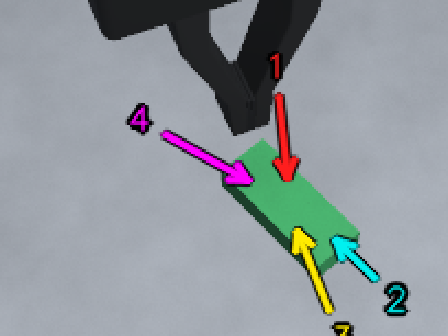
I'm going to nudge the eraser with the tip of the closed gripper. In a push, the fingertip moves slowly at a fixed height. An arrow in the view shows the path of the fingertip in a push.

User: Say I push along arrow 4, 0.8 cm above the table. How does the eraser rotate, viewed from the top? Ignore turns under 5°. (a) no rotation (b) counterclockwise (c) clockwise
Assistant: a
